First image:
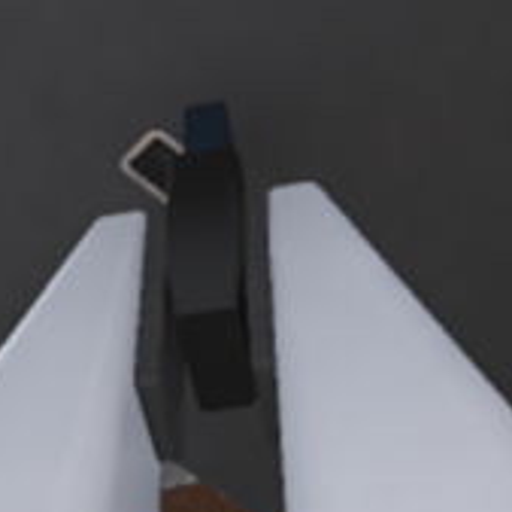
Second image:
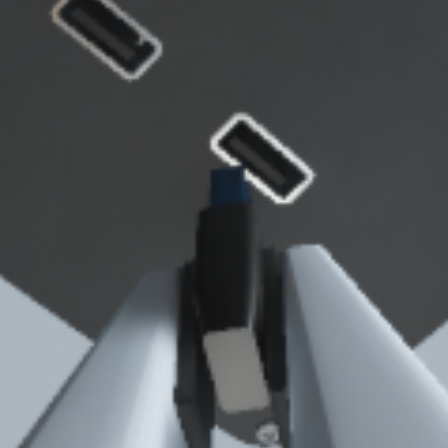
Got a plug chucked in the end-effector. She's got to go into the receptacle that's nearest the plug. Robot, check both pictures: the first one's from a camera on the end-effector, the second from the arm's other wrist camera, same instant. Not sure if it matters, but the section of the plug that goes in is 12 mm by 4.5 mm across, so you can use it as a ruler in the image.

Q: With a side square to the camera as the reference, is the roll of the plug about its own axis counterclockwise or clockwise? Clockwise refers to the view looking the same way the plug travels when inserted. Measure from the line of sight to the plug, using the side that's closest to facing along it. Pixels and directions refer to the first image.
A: counterclockwise
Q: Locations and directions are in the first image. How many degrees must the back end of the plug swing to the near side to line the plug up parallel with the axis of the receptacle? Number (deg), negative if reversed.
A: 0
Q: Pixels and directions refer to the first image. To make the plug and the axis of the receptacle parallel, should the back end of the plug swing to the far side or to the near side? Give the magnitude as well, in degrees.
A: 0 degrees
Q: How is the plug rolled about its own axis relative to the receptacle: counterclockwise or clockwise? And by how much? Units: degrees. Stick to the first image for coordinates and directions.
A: clockwise, 36 degrees
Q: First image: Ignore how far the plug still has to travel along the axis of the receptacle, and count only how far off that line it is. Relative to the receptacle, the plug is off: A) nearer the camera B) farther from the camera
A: A
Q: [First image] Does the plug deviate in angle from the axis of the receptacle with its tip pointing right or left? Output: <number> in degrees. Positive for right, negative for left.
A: 0
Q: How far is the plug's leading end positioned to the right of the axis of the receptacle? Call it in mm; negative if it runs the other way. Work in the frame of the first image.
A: 3.4
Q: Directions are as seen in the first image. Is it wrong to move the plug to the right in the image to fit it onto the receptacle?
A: Yes
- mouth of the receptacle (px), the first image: [183, 183]
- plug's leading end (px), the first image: [215, 150]
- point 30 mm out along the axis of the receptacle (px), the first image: [175, 356]
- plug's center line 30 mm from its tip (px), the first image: [217, 323]
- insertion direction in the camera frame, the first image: [-0.01, -0.55, 0.84]
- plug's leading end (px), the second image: [236, 205]
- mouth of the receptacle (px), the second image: [262, 159]
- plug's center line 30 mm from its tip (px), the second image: [236, 342]
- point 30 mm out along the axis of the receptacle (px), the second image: [271, 284]
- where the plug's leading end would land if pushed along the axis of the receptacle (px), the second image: [235, 196]
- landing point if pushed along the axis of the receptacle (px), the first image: [215, 139]
